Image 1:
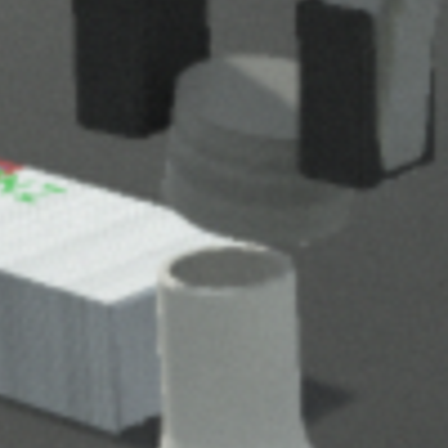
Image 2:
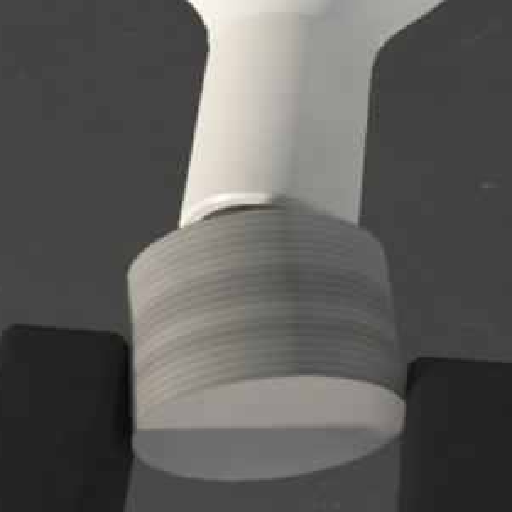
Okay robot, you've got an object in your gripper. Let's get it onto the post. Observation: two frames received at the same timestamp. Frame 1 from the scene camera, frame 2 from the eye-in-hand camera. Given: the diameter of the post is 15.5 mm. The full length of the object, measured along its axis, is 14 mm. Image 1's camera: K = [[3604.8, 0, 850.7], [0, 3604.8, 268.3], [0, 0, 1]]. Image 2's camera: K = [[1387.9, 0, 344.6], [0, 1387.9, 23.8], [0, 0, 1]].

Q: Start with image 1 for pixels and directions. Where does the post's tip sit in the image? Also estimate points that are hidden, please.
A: (225, 267)
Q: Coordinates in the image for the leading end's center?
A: (256, 203)
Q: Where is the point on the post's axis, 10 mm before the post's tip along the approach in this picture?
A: (221, 184)
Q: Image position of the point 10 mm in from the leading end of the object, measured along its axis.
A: (267, 124)
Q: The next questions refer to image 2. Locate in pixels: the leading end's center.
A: (257, 270)
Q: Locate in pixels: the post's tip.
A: (267, 239)
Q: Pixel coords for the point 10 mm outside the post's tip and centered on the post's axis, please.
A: (253, 347)
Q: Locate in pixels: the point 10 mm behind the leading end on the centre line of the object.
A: (267, 387)
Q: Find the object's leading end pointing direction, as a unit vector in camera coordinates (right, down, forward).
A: [-0.12, -0.80, 0.59]
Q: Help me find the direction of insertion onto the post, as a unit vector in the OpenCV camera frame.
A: [0.08, -0.81, 0.59]
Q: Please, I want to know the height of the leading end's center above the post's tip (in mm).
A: 5.9 mm
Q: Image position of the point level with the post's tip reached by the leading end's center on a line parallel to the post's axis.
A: (265, 207)
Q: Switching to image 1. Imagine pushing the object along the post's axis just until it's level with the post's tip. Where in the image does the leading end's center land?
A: (258, 251)
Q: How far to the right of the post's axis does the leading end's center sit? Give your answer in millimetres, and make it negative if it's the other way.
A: +3.8
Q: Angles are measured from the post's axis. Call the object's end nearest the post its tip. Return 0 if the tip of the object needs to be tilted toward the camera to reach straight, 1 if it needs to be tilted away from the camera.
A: 0
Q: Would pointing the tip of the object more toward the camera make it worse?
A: No
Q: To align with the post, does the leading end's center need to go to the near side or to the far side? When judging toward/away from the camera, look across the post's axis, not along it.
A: Near side
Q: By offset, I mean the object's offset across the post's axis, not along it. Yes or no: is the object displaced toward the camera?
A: No
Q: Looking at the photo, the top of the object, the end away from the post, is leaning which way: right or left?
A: right
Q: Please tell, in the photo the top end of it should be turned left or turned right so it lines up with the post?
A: left
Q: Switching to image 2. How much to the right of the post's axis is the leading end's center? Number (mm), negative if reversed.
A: -0.5
